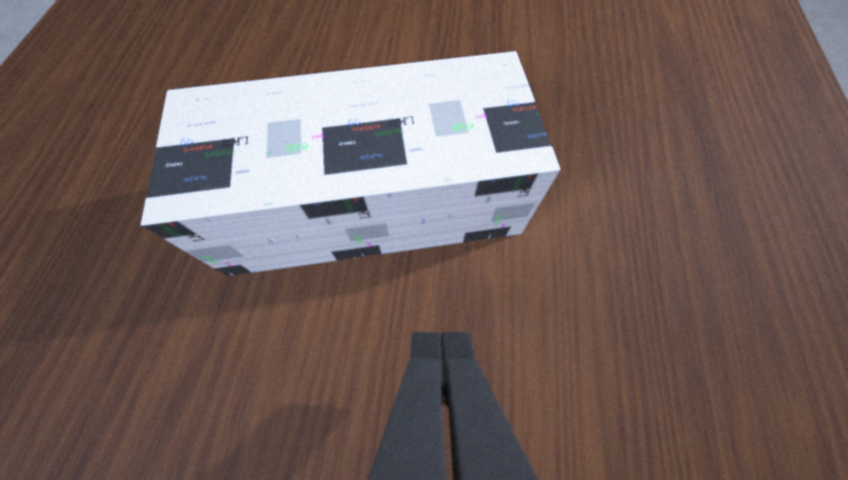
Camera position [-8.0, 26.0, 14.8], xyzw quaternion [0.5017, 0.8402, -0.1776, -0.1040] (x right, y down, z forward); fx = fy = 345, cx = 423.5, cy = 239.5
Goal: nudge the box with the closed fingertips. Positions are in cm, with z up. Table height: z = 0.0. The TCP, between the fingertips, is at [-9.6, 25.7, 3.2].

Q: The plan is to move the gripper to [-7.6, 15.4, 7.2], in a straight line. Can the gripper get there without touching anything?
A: Yes

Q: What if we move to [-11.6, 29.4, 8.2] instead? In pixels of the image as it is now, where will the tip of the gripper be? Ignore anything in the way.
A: [671, 303]

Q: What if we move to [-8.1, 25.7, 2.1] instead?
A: [419, 385]
